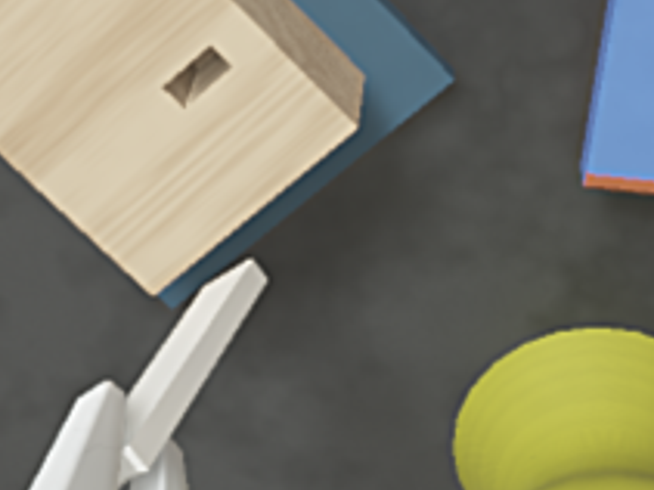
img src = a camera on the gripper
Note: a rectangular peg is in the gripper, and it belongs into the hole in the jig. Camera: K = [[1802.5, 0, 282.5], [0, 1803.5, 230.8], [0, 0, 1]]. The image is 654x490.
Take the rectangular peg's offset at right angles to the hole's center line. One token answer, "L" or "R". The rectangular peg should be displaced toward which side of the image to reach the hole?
L
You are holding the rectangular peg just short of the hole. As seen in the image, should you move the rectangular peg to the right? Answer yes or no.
No
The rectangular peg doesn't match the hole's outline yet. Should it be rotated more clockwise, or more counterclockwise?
It should be rotated more counterclockwise.
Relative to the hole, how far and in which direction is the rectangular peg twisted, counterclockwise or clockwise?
It's twisted 6° clockwise.
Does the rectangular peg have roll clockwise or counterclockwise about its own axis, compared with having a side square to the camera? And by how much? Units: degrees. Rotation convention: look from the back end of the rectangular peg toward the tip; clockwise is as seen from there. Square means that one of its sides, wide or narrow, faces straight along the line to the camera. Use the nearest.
23 degrees clockwise
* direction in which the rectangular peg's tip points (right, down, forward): [0.26, -0.41, 0.88]
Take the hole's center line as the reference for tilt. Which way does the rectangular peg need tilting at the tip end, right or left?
Left
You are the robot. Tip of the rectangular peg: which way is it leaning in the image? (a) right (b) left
a
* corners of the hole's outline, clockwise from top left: (161, 87), (210, 44), (233, 66), (184, 109)
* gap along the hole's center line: 5.4 mm
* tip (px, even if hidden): (236, 281)
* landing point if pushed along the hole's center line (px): (242, 258)
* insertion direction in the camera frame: [0.09, -0.46, 0.88]
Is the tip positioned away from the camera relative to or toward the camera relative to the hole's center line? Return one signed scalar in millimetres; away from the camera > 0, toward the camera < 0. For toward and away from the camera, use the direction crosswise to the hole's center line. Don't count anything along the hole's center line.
20.5
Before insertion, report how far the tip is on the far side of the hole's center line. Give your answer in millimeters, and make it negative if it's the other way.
20.5
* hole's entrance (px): (197, 77)
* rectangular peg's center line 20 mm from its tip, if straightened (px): (215, 376)
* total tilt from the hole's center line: 10 degrees
